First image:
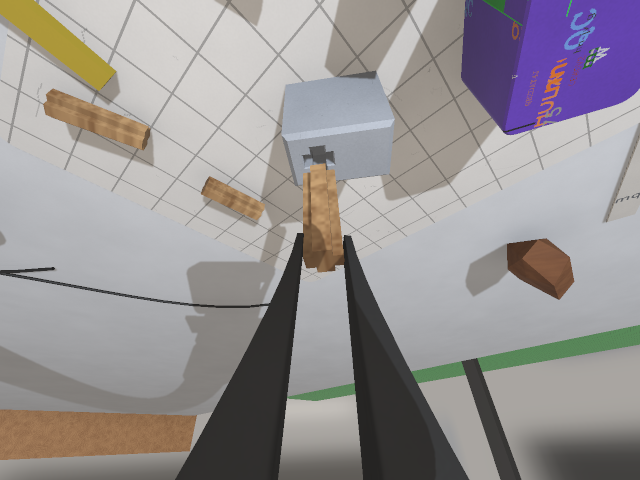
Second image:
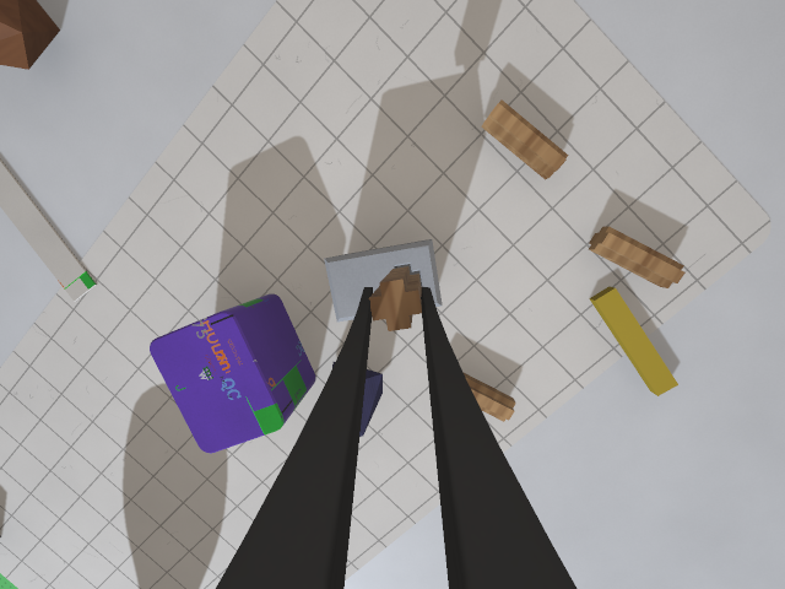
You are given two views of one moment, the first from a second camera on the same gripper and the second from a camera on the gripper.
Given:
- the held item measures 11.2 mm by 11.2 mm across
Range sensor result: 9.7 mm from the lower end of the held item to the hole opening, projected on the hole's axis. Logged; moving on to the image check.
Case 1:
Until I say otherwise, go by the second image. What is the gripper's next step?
It's lined up and straight, so slide it straight in.

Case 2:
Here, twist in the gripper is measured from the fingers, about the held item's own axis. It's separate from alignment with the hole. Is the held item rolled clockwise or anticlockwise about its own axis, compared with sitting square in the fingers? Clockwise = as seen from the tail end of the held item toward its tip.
Anticlockwise

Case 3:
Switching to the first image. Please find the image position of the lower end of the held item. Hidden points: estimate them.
(319, 177)

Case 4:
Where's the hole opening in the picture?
(318, 160)

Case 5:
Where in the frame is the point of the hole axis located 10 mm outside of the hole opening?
(319, 177)

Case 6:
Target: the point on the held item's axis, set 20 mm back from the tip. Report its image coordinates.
(322, 218)

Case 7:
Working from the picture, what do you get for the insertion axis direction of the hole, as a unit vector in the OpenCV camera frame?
[-0.04, -0.80, 0.60]

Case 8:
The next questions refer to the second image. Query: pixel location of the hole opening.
(405, 280)

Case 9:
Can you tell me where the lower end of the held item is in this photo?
(403, 284)

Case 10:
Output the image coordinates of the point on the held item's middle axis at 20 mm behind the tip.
(399, 294)

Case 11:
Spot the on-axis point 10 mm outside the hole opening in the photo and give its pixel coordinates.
(403, 284)

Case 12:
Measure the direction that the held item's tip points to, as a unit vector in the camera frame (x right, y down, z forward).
[0.08, -0.16, 0.98]

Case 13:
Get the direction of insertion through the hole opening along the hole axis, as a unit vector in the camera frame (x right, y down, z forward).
[0.08, -0.16, 0.98]

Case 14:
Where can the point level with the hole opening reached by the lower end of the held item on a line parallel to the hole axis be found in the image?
(404, 280)

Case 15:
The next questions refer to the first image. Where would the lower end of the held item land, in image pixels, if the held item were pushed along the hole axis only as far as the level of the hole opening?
(318, 160)
